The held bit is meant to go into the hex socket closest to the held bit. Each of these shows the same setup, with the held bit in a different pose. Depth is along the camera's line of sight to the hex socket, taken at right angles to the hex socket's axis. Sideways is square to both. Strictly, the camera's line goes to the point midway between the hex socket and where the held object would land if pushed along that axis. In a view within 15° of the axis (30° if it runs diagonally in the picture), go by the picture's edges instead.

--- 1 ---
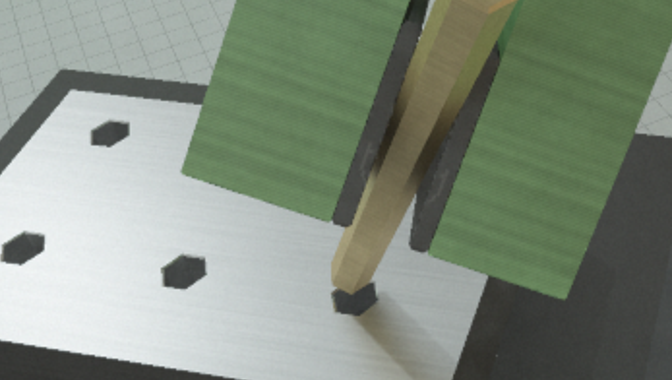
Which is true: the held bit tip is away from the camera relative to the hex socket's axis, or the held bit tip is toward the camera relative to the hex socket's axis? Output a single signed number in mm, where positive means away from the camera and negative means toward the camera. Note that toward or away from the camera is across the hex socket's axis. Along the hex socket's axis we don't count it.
1.4
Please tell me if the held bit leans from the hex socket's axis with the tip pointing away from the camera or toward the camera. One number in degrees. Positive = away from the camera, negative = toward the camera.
28
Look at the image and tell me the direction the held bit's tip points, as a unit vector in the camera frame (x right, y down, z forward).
[-0.31, 0.39, 0.87]

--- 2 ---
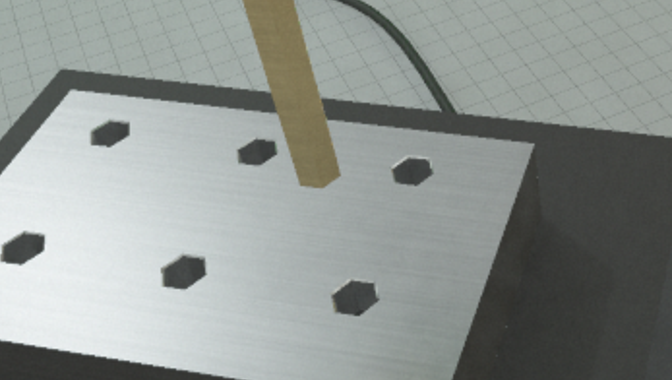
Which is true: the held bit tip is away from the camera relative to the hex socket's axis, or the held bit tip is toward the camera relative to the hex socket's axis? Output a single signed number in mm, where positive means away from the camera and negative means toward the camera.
0.0
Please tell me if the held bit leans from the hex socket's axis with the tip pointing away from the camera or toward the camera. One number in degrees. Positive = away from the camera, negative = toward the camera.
0
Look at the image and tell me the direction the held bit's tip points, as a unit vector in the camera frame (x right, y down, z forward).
[0.05, 0.73, 0.68]

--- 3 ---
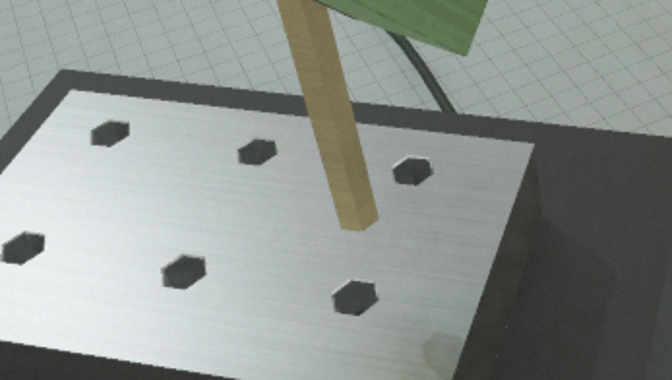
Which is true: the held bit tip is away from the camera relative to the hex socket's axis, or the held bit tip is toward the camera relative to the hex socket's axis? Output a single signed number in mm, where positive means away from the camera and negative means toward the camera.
1.0
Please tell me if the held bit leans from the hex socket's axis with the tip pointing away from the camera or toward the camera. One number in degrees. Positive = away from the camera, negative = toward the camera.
1
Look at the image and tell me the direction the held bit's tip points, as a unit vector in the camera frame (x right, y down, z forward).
[0.04, 0.73, 0.69]
